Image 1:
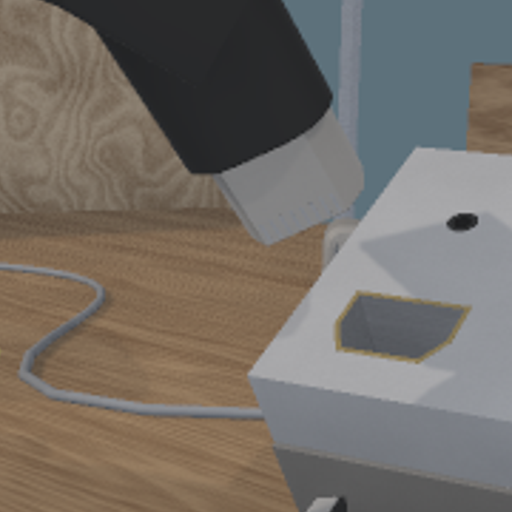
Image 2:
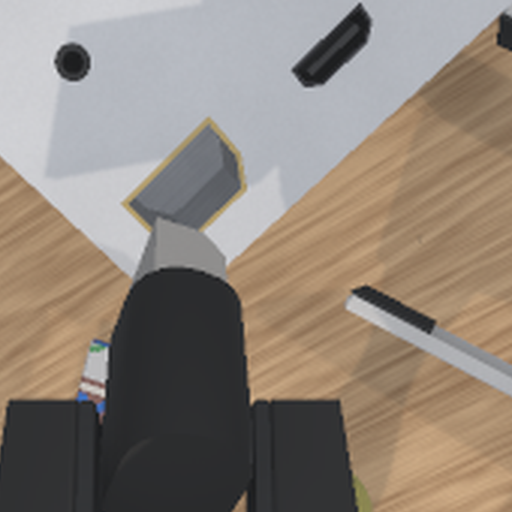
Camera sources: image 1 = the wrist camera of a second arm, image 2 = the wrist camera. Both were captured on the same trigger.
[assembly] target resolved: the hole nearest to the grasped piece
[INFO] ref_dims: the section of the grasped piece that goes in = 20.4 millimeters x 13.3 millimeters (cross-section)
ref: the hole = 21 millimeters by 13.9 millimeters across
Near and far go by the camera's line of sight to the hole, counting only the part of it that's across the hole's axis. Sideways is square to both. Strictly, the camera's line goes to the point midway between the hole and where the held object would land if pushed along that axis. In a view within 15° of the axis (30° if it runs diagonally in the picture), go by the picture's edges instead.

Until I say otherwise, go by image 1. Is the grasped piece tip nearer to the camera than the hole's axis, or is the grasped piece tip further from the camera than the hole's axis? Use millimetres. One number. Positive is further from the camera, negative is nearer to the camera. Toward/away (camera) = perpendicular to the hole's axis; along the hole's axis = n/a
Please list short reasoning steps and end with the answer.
Image 1: tip at (308, 210), hole at (395, 327)
Image 2: tip at (174, 277), hole at (191, 190)
Let g be the gap along the axis, d the offset away from image 1's camera, and s the offset to the right in image 1
s ≈ -8.6 mm
In image 1 it looks 21.9 mm out along the axis: 0.78 g + 0.63 d + 0.02 s = 21.9
In image 2 it looks 10.4 mm out along the axis: 0.37 g - 0.65 d - 0.67 s = 10.4
Solving: g = 23.3 mm, d = 6.1 mm
So: 6.1

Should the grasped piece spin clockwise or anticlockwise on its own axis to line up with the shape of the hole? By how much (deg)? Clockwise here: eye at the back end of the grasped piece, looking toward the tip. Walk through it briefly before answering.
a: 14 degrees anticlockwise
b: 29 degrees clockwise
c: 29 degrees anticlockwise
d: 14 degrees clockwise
Across its tip, its midline runs from (253, 235) to (364, 185)
Matched to the hole, that would run from (261, 217) to (357, 202)
So it's rolled about 29° anticlockwise
So: b

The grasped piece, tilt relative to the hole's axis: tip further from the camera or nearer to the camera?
nearer

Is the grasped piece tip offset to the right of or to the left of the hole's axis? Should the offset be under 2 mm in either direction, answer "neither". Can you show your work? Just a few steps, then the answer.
Tip at (308, 210), hole at (395, 327)
Gap along the axis ≈ 23.4 mm
Pushed straight in, it lands at (342, 319)
Its miss has a component of 49.0 px to the left
Scale that way ≈ 5.69 px/mm
Offset = 49.0 / 5.69 = 8.6 mm
So: left

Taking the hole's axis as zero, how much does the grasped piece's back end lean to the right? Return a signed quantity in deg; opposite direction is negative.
-13

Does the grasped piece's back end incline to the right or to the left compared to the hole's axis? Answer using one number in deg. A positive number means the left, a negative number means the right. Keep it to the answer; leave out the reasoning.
13
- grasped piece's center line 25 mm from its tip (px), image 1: (226, 74)
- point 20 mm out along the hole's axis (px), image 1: (370, 233)
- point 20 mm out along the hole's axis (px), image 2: (214, 227)
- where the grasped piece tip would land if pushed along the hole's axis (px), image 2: (151, 228)

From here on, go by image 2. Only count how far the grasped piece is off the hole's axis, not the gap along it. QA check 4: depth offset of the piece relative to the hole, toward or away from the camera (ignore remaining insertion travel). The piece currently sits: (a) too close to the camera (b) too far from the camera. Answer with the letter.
b
